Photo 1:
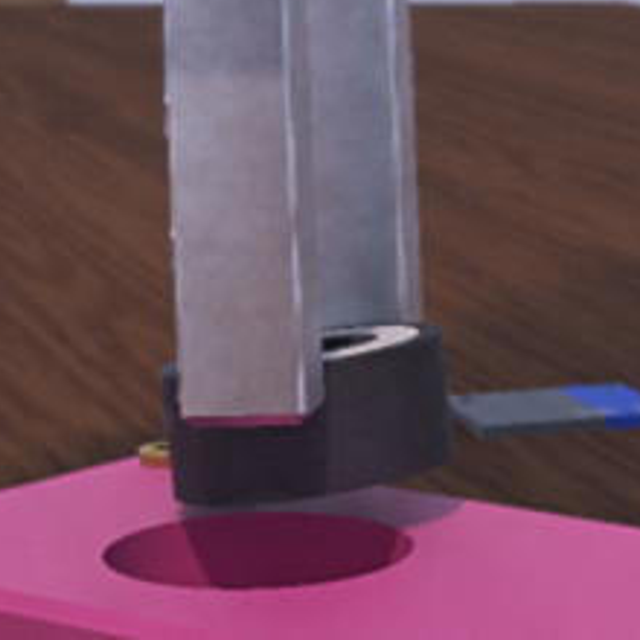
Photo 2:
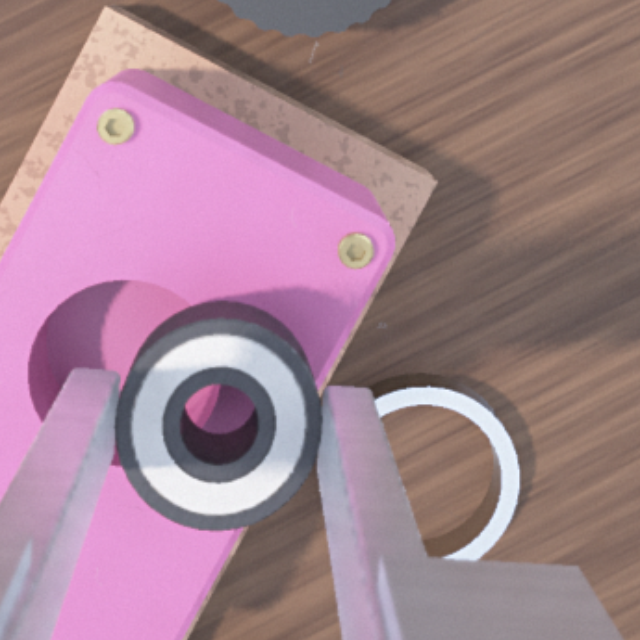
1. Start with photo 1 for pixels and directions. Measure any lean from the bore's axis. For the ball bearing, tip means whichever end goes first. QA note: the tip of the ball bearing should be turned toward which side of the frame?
Left
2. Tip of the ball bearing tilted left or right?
Right
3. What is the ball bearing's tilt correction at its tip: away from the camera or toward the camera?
The tip needs 3° away from the camera.
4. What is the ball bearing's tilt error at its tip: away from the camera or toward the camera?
The tip is off by 3° toward the camera.
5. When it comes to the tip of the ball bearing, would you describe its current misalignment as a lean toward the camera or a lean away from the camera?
Toward
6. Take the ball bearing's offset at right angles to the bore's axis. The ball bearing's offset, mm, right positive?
4.8 mm
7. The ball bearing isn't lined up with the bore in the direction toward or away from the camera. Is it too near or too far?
Too far
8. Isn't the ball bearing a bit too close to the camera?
No
